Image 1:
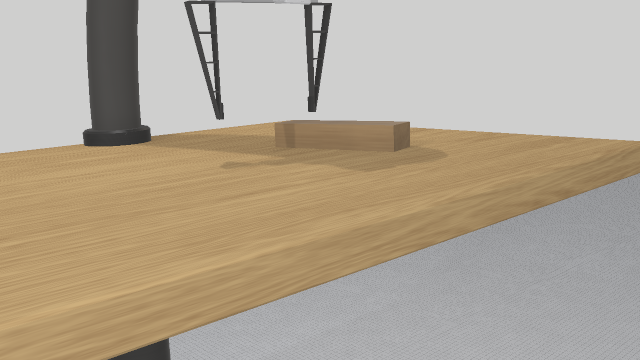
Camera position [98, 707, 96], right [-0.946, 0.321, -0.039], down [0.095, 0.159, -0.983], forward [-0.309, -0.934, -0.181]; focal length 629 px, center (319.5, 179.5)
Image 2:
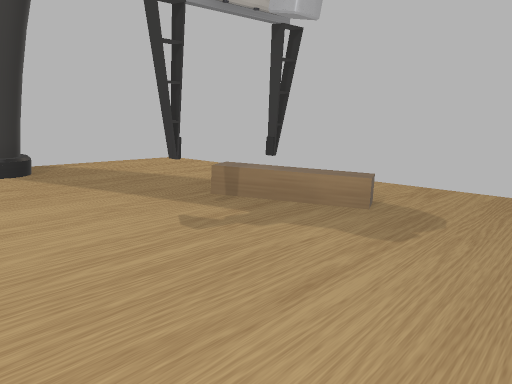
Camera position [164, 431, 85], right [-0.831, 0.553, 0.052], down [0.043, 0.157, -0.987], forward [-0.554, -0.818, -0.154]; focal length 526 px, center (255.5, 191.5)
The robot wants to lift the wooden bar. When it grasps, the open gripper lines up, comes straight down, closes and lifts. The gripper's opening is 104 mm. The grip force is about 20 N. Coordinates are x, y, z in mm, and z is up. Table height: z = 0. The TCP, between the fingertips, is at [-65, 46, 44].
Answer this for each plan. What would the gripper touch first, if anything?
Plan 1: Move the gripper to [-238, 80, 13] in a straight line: The wooden bar
